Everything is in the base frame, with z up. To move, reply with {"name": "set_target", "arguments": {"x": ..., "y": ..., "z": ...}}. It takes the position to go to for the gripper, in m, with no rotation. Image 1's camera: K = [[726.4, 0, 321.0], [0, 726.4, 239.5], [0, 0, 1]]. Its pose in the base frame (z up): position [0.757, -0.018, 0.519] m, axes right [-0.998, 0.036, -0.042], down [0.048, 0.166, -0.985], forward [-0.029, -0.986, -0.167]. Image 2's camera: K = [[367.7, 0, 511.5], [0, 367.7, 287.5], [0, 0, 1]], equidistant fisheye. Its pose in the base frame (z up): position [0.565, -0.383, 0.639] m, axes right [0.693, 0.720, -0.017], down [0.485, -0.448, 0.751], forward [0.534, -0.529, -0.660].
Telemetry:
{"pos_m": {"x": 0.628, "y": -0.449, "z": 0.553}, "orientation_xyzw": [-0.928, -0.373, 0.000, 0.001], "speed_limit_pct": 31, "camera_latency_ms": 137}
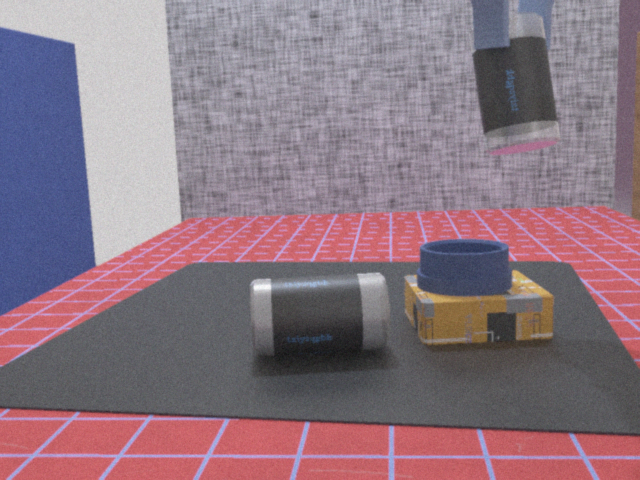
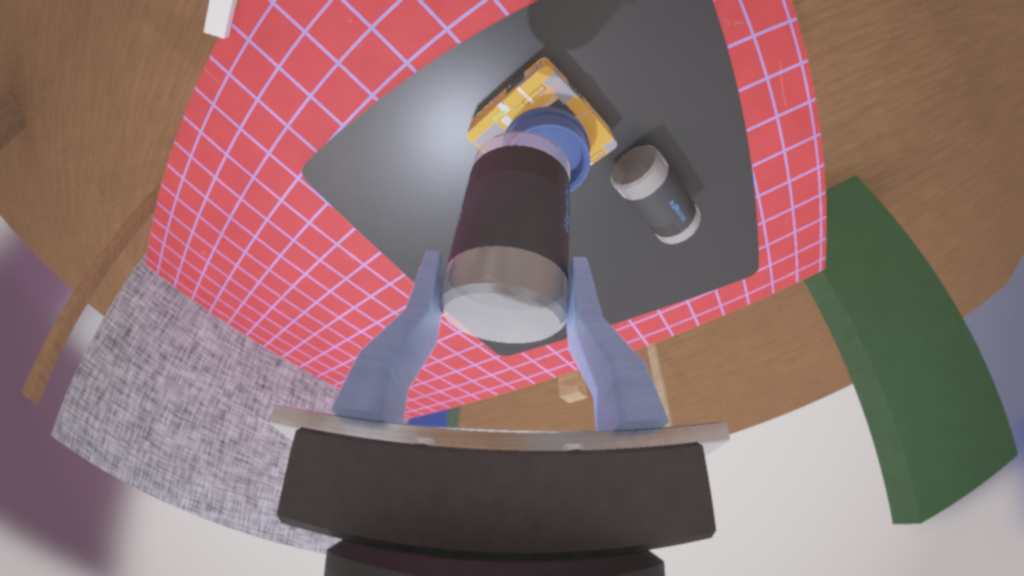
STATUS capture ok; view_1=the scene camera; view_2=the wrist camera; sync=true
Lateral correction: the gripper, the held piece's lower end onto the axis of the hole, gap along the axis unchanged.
{"name": "set_target", "arguments": {"x": 0.661, "y": -0.458, "z": 0.553}}
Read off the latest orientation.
[-0.928, -0.373, 0.000, 0.001]
